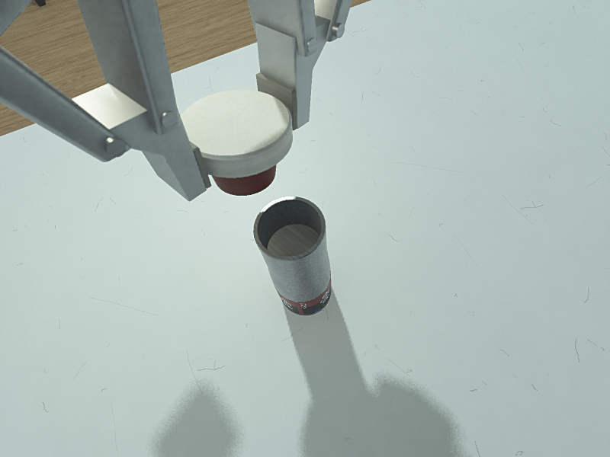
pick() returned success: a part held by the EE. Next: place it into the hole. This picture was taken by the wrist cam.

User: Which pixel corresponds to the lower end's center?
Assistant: [245, 173]
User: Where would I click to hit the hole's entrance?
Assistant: [289, 226]
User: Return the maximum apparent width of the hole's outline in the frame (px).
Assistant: 65
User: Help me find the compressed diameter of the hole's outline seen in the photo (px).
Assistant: 56
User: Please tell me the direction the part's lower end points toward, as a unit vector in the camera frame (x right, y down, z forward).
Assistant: [0.01, 0.61, 0.79]
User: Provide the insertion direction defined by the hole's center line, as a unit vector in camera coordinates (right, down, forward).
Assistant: [0.08, 0.46, 0.88]
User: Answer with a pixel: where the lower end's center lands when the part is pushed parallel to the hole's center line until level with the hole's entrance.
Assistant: [256, 203]
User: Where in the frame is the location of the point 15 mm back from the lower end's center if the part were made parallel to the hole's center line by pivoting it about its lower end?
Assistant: [235, 149]
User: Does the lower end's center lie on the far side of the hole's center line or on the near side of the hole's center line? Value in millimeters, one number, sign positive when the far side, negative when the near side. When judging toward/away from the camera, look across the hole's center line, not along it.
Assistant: 17.7
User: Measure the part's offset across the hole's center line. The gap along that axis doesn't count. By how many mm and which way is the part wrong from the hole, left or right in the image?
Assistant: 11.0 mm left
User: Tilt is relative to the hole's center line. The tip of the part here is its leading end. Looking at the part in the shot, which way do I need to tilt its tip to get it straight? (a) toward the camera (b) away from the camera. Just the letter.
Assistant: b
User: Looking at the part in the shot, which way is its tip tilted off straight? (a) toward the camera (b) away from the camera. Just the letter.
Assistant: a
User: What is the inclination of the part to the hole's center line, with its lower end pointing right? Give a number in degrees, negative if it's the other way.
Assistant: -7
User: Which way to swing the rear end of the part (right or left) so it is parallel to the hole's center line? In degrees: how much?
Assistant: 7° left
